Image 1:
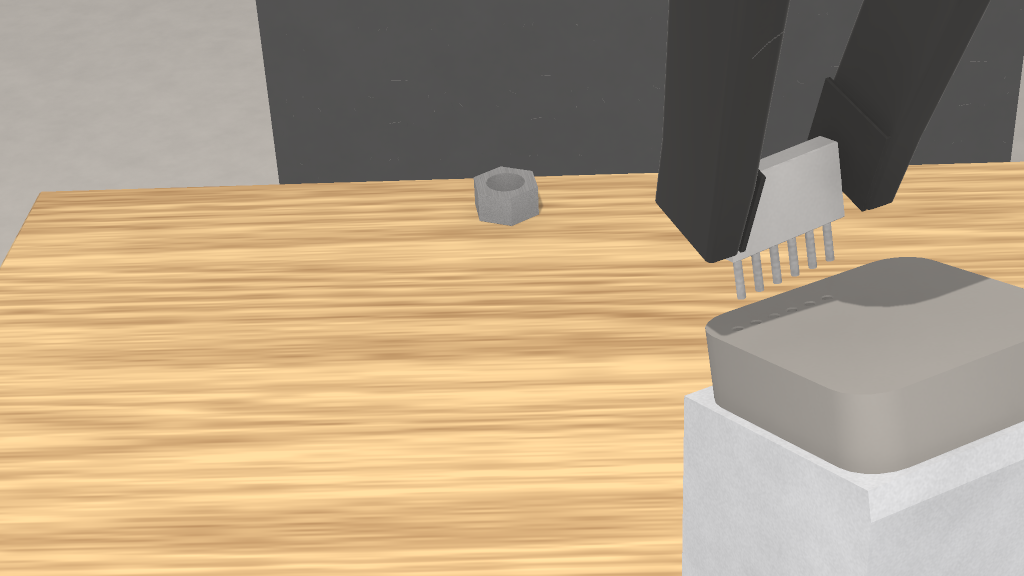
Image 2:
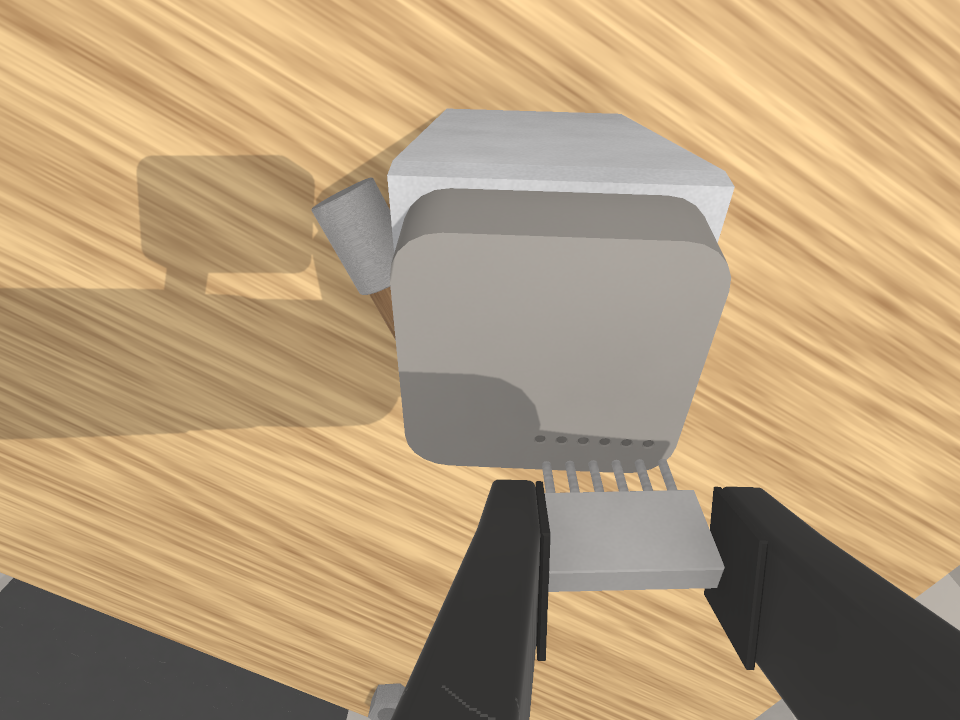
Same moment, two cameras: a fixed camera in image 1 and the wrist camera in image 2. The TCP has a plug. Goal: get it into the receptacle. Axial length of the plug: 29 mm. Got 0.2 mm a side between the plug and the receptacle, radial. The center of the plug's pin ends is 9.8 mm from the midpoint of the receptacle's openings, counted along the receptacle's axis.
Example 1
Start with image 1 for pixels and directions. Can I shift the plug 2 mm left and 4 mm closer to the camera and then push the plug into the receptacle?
Not yet. That move goes the wrong way. Tilt the plug's back end 6.3° farther from the camera, pivoting on its leading end. Shift the plug 2 mm left and 4 mm farther from the camera. Then push it straight in.
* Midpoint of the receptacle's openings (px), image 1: (782, 312)
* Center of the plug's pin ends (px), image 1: (786, 278)
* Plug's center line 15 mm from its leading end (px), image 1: (779, 218)
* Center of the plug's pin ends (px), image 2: (604, 463)
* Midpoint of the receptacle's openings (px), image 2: (594, 442)
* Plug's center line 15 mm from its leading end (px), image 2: (618, 517)
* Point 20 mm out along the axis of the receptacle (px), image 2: (603, 513)
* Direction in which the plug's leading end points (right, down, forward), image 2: [-0.02, -0.59, 0.81]
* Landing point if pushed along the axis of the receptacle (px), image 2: (599, 430)
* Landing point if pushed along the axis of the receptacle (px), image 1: (790, 317)
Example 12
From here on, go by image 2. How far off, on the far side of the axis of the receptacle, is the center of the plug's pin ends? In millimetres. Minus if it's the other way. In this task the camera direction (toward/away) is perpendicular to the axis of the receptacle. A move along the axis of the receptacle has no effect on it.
-4
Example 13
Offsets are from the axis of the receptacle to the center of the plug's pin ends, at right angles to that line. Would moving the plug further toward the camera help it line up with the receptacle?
No
